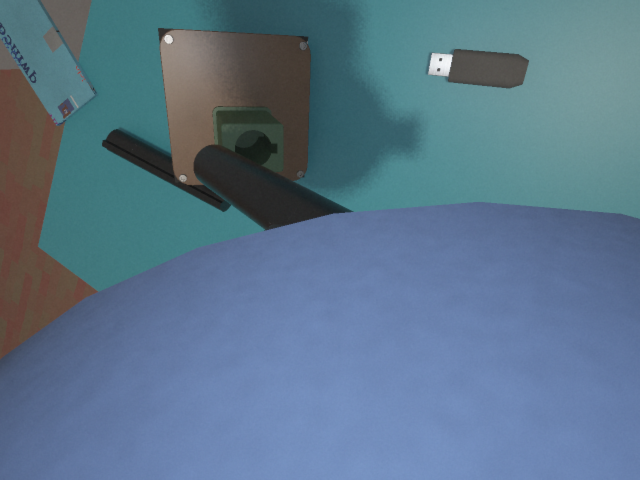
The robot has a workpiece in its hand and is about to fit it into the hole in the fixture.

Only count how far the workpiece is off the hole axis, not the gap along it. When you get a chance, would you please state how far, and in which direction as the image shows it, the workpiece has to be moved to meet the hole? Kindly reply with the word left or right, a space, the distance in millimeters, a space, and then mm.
right 21.6 mm
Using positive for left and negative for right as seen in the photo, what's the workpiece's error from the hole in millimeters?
+21.6 mm
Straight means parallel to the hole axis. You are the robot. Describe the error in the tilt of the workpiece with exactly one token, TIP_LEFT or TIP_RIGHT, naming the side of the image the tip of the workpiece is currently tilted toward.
TIP_LEFT
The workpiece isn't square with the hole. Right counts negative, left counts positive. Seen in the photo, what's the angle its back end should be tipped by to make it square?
19°
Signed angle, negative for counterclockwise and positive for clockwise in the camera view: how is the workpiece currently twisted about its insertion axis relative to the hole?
-2°
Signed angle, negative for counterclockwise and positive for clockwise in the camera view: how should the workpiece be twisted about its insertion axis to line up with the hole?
2°
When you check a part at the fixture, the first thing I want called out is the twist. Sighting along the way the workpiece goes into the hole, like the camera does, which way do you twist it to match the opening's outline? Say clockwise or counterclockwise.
clockwise
